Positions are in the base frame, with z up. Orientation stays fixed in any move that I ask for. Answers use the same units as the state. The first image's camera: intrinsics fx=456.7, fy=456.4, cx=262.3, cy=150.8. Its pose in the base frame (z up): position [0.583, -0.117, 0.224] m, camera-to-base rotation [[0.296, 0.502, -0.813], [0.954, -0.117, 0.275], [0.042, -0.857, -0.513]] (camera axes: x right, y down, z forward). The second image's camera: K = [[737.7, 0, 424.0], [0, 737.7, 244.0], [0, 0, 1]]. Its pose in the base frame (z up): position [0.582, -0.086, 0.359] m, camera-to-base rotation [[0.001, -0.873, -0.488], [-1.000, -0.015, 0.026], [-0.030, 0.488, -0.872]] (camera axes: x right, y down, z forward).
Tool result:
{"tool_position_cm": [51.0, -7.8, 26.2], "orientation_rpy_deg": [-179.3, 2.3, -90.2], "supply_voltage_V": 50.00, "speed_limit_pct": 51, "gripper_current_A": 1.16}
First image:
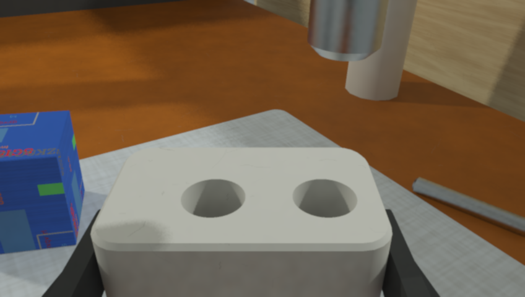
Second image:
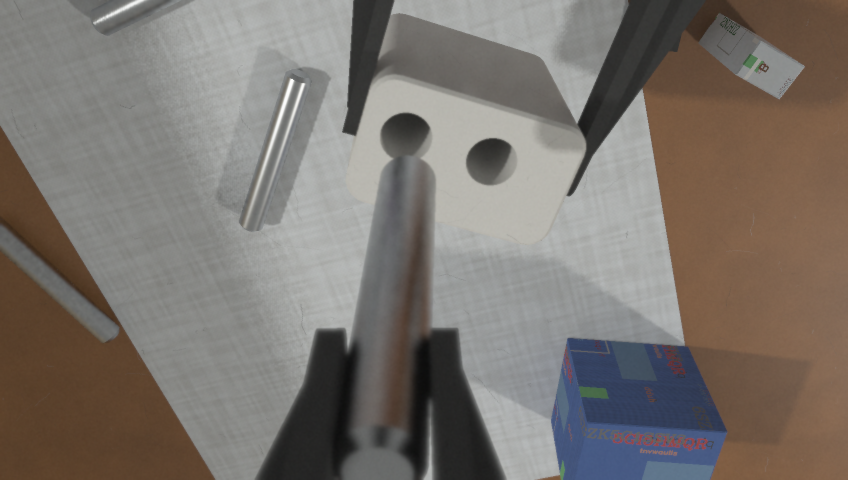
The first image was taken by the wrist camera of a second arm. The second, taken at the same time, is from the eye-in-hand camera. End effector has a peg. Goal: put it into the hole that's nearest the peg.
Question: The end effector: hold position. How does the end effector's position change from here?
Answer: [0.0, 0.0, 0.0]
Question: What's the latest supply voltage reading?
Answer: 50.00 V
